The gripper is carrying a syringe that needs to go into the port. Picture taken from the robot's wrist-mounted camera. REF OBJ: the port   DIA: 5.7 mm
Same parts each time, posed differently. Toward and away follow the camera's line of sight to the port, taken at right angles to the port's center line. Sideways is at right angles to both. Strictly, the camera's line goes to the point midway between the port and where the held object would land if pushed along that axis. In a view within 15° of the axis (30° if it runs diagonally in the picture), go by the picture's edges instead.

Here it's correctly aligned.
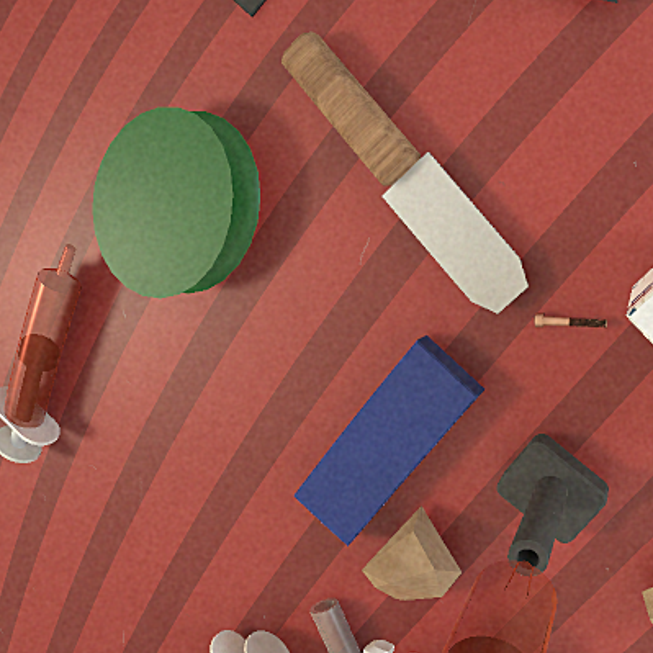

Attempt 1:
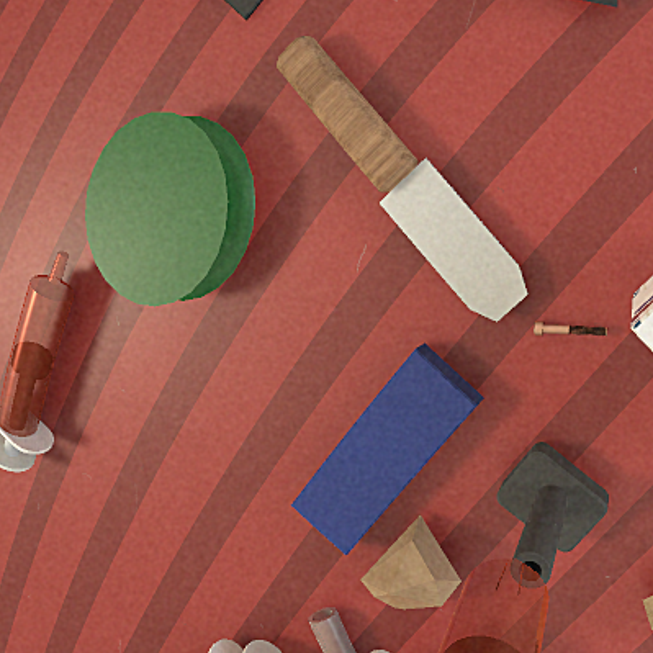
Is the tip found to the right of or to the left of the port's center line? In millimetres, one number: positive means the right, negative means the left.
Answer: -4.0
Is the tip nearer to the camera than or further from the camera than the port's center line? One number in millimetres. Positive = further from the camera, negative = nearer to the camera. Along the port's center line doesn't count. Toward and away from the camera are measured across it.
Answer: -1.6
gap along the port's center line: 3.1 mm

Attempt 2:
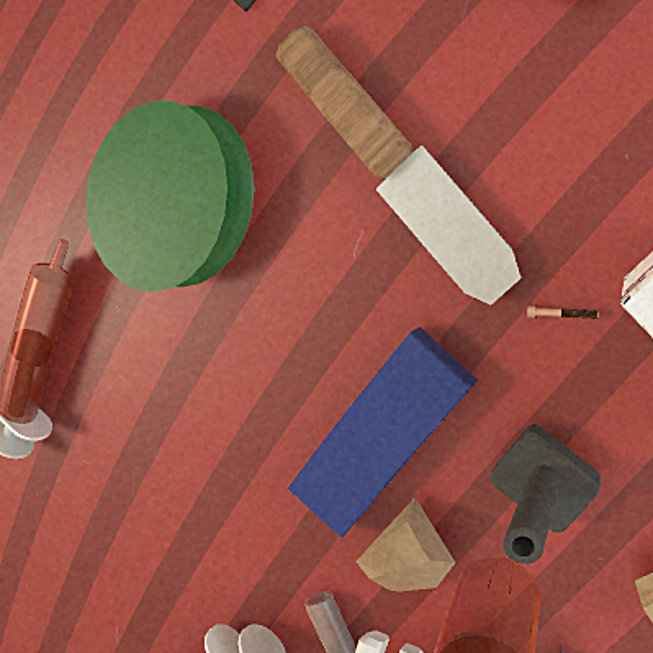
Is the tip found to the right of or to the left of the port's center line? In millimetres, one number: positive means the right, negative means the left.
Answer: -2.8
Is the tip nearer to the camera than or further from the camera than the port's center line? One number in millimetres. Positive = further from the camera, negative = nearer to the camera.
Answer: 2.5
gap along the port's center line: 7.8 mm

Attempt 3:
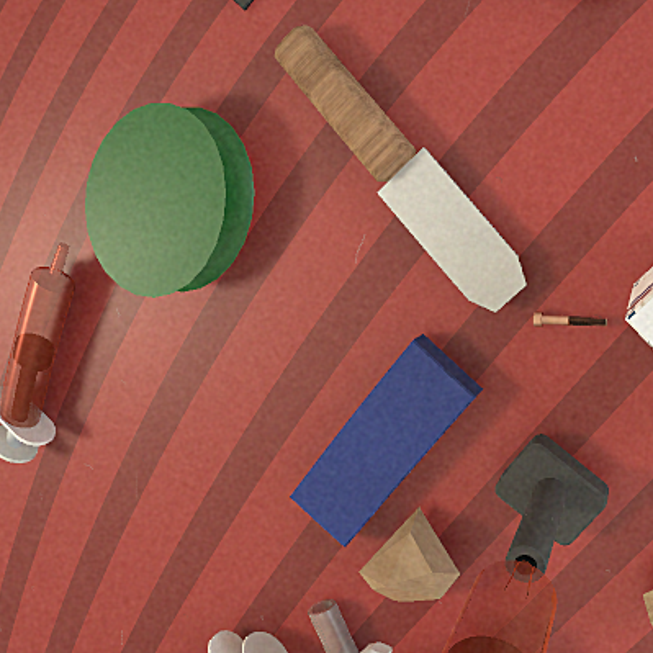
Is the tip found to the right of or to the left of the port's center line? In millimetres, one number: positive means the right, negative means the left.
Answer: 0.1
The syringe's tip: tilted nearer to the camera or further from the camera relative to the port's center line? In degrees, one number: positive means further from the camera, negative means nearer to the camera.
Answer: 0.9
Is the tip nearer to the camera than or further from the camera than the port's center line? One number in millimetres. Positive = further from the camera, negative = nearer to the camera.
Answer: 0.1
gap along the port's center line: 1.6 mm

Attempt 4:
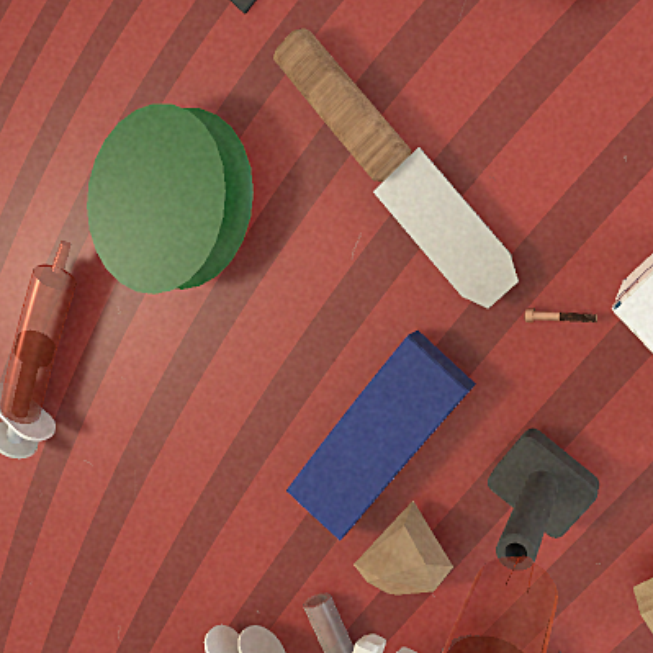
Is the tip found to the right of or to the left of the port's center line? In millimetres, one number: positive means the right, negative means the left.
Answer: 3.0
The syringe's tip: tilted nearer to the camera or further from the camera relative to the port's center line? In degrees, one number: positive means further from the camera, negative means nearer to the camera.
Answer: -1.2
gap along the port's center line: 5.6 mm

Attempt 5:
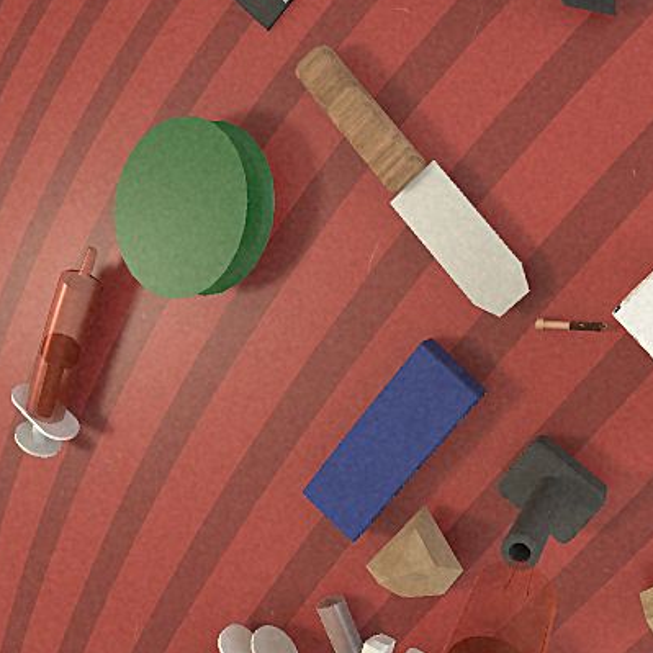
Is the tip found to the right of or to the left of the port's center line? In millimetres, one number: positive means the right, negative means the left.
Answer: 2.7
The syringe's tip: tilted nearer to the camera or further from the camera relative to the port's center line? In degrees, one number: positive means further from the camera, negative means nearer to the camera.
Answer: -0.4
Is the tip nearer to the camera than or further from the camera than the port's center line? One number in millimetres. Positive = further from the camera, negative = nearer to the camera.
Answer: -1.5
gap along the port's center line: 9.2 mm

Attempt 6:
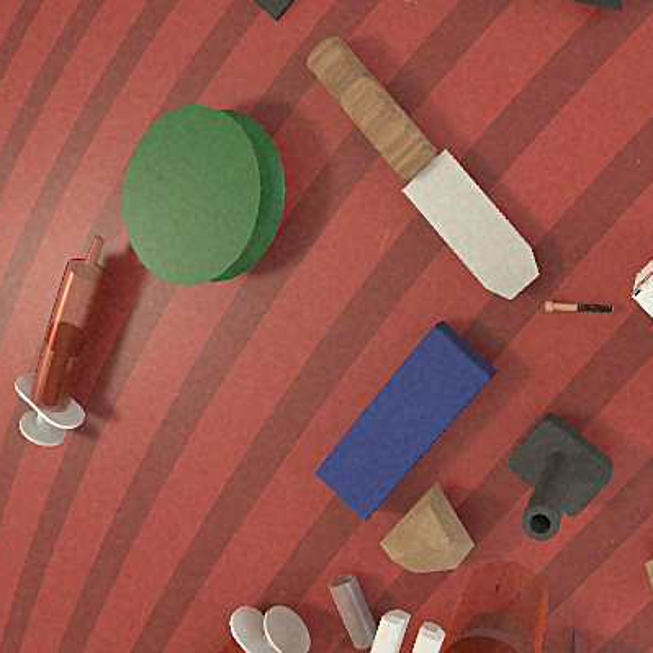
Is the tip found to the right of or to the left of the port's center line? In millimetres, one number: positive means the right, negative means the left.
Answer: -2.3
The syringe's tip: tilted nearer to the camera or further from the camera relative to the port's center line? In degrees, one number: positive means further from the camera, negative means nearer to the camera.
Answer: 1.1
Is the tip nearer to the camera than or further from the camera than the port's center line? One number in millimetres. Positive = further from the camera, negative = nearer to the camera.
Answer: 3.7
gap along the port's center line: 21.4 mm
